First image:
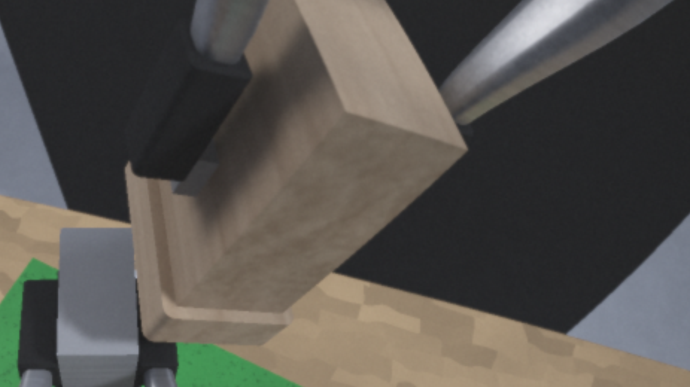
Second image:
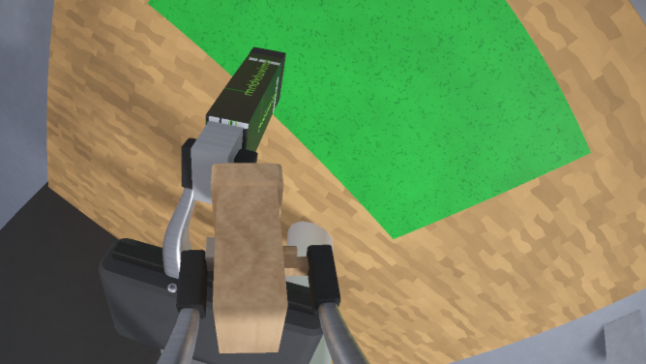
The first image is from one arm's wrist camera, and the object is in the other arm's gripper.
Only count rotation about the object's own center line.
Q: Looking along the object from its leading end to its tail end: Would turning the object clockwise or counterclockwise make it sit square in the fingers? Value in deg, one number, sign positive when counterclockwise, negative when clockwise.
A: -3

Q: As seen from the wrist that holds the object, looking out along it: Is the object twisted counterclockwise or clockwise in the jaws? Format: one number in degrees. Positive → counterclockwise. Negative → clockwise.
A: -3

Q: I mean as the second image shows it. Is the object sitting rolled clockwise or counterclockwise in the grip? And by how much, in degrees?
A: 3 deg clockwise

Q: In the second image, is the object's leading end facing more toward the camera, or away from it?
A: Away

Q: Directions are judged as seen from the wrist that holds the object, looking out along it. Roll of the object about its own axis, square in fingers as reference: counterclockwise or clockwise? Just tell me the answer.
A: Clockwise
